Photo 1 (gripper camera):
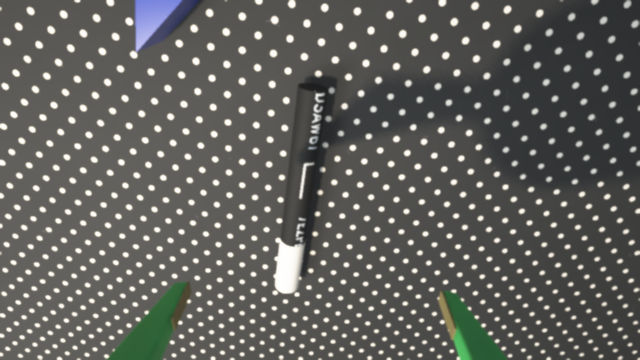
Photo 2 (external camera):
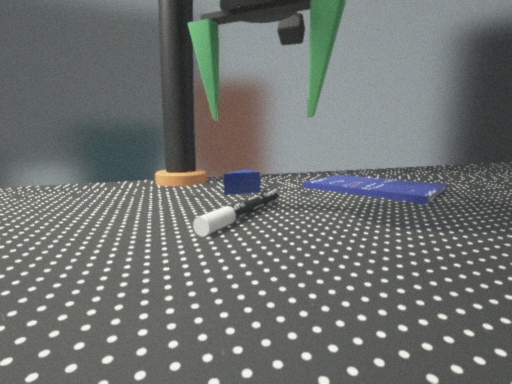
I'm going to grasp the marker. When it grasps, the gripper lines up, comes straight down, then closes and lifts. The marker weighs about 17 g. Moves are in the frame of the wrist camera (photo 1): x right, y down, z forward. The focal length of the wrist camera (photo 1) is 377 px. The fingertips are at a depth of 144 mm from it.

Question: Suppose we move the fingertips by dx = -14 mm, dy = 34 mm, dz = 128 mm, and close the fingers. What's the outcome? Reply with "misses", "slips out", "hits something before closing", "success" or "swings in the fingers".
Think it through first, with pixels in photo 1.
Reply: Open fingertips: (232, 283) and (364, 288)
Their height above the table: 2 mm
Way in: clear.
Between the pads: nothing. They close 3 mm to the side of it.
Answer: misses
